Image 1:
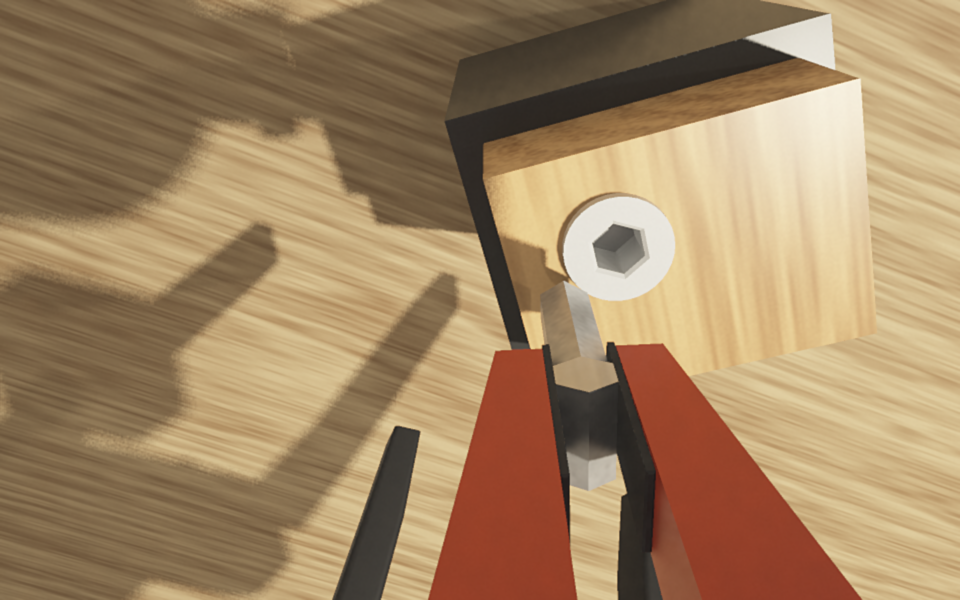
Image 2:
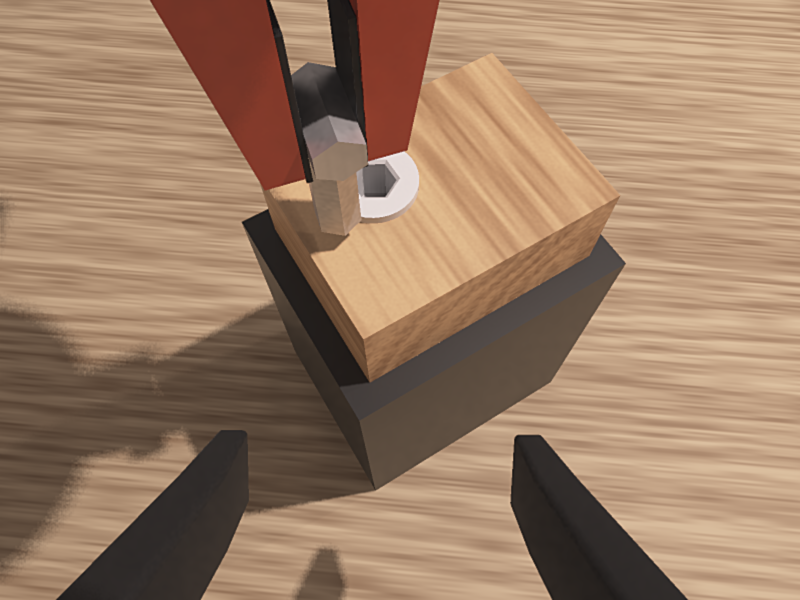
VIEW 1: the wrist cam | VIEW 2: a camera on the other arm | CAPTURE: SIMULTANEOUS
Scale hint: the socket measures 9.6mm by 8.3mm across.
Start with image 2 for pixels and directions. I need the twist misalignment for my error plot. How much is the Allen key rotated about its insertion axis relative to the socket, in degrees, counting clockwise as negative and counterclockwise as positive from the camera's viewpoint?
-12°
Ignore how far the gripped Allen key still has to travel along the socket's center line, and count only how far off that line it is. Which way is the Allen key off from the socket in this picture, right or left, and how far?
Left, 7.8 mm
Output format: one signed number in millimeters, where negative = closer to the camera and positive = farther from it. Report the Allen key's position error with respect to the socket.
-10.2
